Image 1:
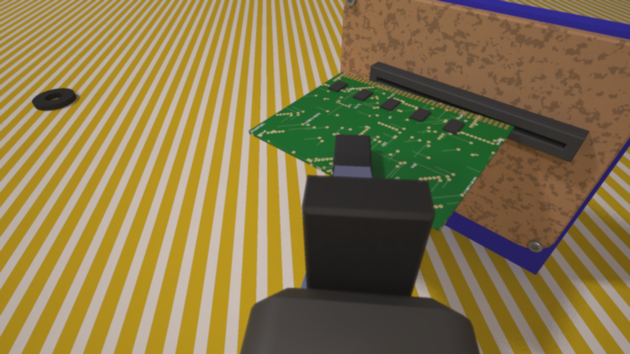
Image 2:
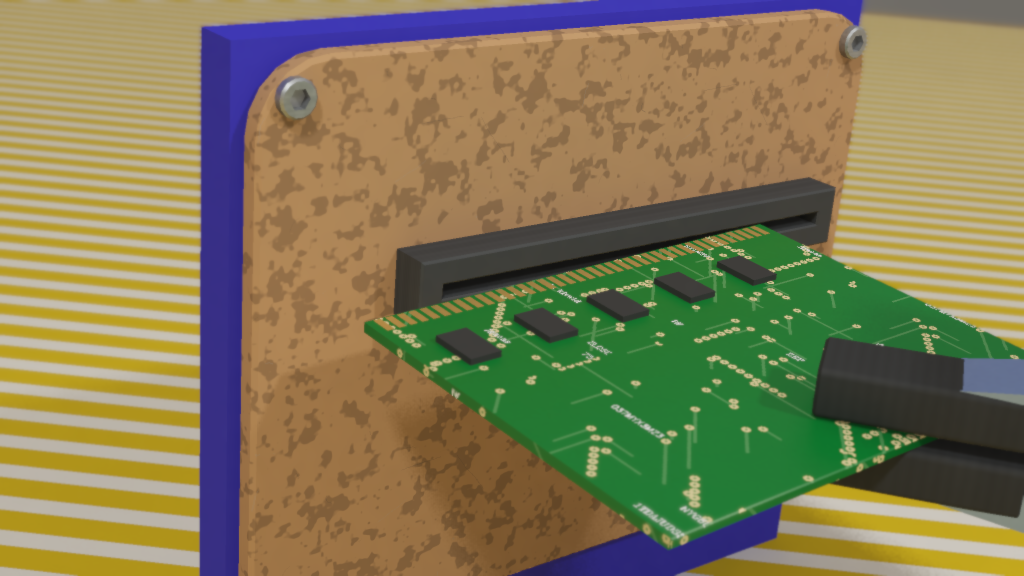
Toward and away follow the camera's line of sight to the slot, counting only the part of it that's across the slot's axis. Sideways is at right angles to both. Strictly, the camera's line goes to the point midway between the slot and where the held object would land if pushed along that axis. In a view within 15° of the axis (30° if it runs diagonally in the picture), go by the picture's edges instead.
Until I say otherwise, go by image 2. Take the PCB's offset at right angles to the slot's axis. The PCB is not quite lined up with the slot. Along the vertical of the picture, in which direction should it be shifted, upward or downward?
Upward

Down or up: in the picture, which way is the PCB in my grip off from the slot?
down

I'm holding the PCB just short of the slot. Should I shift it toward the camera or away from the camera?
I should shift it away from the camera.

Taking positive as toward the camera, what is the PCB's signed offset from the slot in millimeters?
+15.6 mm

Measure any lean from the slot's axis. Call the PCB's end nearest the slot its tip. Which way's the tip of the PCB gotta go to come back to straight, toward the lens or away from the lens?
Away

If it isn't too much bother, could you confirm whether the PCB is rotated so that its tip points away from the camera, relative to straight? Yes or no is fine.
No

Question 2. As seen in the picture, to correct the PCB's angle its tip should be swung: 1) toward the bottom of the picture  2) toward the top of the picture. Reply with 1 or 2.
1

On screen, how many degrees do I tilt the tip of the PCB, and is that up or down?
2°, down
